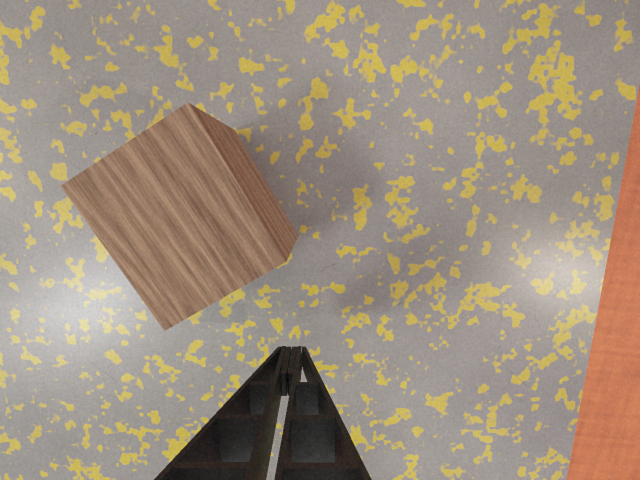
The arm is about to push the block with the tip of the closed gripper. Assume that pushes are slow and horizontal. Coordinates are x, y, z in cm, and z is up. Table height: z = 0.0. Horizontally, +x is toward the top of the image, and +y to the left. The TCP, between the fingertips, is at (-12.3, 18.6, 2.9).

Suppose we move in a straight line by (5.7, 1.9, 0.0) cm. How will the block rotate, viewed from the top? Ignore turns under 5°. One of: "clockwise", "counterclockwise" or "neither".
counterclockwise

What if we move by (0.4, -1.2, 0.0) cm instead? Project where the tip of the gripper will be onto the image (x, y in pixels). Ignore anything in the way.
(319, 347)

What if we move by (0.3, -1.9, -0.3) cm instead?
(336, 346)

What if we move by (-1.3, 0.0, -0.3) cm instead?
(293, 380)

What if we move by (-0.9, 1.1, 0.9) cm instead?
(263, 390)

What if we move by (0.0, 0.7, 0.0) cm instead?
(276, 357)

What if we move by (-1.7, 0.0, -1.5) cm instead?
(295, 371)

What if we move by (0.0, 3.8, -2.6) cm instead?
(222, 328)
